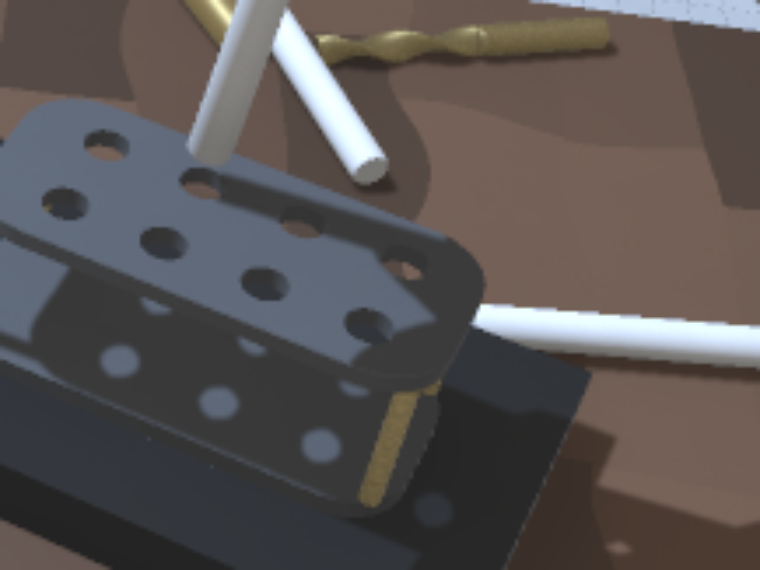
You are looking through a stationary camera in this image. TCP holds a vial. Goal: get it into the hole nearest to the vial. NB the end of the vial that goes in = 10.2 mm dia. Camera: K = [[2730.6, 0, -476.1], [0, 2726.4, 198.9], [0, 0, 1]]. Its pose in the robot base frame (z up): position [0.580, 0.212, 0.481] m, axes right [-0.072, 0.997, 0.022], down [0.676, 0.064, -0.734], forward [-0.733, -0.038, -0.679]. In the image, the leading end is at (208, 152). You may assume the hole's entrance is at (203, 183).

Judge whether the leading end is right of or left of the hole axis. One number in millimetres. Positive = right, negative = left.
-0.5
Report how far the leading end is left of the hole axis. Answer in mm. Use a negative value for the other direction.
0.5
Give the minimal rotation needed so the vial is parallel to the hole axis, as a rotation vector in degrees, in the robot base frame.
[4, -1, 0]
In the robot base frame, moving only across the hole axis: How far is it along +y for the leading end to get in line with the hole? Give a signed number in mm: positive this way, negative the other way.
0.3
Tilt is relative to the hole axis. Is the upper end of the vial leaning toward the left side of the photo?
No
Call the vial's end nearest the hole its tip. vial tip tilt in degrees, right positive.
-4
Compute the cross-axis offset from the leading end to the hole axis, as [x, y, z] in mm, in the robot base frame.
[0.8, 0.3, 0.0]
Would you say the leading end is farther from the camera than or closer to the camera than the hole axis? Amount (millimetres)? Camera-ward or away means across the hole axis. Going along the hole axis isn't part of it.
0.7 mm farther
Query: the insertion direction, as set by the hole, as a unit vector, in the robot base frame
[0.00, 0.00, -1.00]
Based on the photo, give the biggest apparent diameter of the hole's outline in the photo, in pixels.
49
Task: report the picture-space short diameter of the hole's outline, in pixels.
31
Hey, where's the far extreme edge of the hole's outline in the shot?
(207, 168)
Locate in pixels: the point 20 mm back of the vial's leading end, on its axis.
(232, 86)
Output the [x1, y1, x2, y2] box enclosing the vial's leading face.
[188, 138, 228, 165]
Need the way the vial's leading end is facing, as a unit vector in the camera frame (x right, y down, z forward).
[-0.09, 0.72, 0.69]
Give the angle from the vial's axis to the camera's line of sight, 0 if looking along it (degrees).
51
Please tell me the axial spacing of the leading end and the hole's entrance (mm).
8.8
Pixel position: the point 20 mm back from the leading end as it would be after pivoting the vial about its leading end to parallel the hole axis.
(226, 85)
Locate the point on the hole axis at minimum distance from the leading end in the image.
(210, 154)
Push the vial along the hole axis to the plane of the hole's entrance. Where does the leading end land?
(201, 180)
